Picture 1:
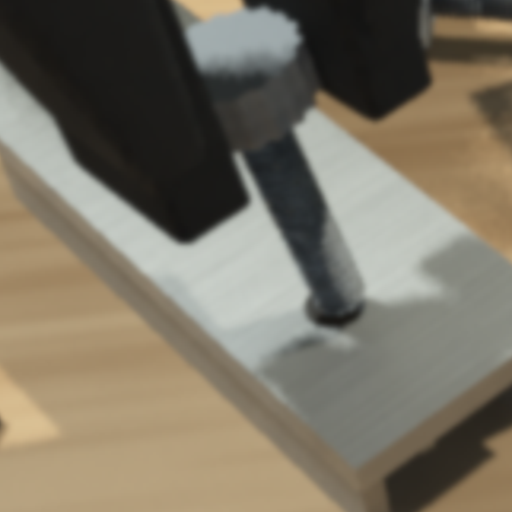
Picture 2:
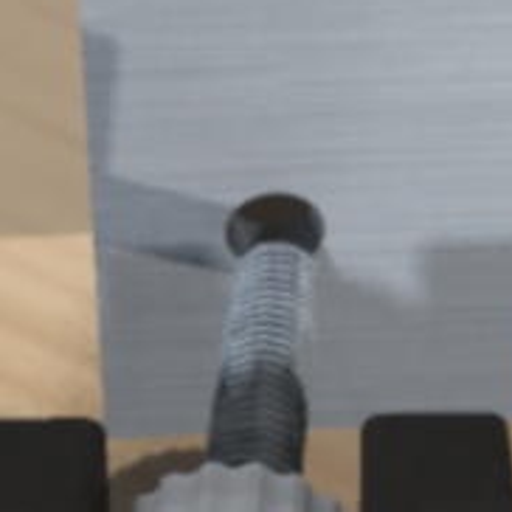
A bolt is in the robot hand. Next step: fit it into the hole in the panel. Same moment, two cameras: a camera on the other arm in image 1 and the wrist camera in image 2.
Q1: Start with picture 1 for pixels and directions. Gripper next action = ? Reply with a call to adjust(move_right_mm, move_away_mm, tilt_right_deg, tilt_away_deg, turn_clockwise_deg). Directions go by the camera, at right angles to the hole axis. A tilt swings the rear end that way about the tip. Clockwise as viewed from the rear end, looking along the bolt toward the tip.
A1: adjust(-0.8, 1.3, 10, -4, 0)
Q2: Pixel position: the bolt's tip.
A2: (340,295)
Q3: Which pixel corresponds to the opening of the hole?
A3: (334,305)
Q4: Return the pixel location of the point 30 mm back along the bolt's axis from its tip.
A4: (237,81)
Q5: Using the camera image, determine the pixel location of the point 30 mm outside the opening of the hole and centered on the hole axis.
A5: (291,98)
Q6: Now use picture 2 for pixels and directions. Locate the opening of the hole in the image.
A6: (275,231)
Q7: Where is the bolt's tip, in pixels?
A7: (277,277)
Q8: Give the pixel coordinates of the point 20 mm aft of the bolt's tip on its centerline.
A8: (251,479)
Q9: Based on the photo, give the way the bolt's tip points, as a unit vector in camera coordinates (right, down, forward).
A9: [0.04, -0.34, 0.94]
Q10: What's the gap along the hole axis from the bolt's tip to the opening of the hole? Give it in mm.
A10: 2.8 mm
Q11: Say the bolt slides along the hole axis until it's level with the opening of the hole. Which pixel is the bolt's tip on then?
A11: (276,248)
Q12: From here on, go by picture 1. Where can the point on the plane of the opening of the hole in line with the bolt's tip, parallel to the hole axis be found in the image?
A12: (344,312)
